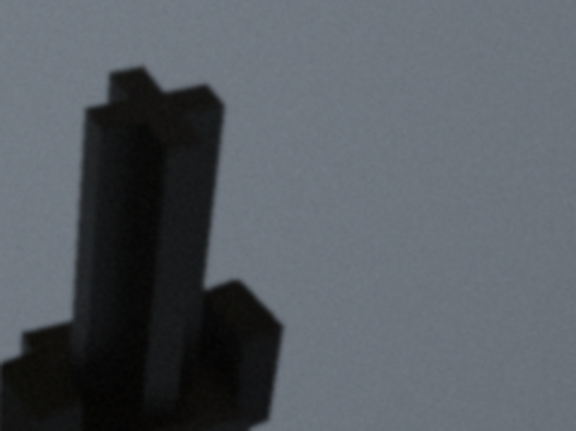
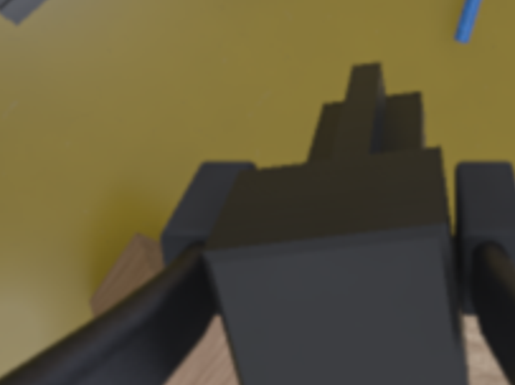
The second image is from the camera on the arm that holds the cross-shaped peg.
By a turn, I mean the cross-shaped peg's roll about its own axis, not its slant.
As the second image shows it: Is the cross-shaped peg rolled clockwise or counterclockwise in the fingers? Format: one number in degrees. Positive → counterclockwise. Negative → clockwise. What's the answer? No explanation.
7.6
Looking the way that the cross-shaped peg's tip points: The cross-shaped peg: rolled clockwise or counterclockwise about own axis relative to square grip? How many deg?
7.6° counterclockwise
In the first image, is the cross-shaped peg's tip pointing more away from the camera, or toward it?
Toward
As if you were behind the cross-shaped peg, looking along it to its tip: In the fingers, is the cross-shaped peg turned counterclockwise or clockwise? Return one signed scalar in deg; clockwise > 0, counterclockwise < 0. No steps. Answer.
-7.6
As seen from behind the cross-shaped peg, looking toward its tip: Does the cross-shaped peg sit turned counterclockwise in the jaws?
Yes
